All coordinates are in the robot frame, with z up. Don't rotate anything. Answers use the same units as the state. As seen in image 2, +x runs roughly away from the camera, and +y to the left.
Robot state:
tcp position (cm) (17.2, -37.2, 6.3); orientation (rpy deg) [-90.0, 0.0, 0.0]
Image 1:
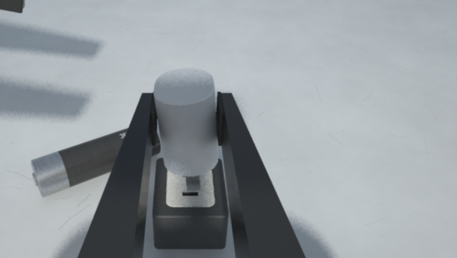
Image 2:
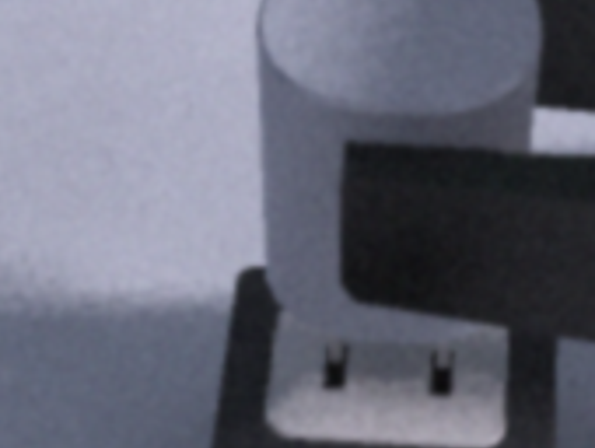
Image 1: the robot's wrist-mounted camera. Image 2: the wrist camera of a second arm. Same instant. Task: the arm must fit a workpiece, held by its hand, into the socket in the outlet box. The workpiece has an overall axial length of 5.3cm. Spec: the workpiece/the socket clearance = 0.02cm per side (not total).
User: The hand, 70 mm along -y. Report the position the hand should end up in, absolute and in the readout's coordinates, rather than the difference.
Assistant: (17.2, -44.2, 6.3)
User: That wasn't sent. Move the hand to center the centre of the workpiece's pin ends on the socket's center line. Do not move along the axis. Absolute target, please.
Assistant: (17.0, -37.2, 6.3)
